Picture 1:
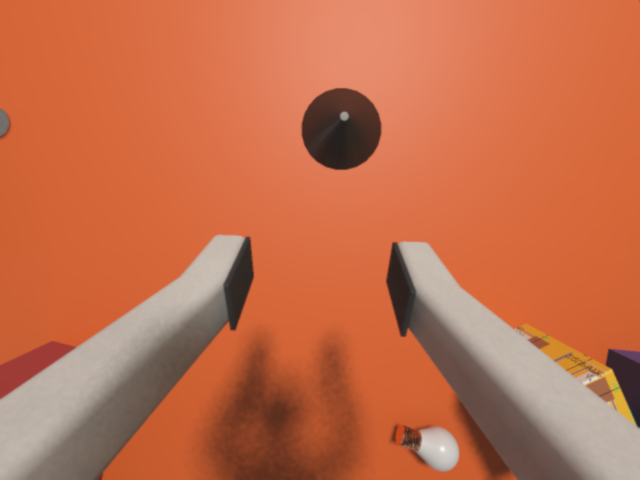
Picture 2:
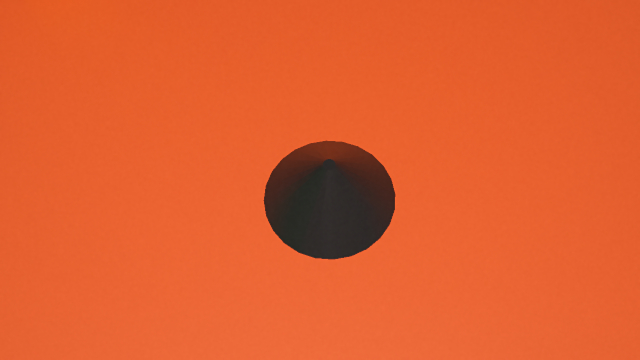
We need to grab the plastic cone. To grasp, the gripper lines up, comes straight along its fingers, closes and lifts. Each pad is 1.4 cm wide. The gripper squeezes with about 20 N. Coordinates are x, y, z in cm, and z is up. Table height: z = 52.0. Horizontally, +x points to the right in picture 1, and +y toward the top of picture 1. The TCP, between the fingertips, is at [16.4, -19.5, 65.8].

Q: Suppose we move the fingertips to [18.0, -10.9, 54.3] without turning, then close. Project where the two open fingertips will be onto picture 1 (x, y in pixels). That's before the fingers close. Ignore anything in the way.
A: [315, 98] and [377, 100]

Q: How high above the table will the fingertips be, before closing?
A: 2.3 cm

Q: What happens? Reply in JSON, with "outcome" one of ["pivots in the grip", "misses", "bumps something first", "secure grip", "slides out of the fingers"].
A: {"outcome": "slides out of the fingers"}

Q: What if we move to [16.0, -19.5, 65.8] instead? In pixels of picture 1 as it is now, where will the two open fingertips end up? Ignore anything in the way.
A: [236, 257] and [372, 262]

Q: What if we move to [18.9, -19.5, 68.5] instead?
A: [342, 274] and [536, 281]

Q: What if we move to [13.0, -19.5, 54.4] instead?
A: [240, 233] and [300, 235]

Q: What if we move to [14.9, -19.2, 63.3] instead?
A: [227, 239] and [333, 243]

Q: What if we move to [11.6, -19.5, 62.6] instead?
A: [149, 246] and [249, 249]

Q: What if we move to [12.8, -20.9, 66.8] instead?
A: [109, 315] and [260, 320]

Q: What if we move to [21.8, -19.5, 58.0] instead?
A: [384, 237] and [457, 240]

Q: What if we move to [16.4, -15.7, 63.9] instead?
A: [262, 140] and [379, 144]
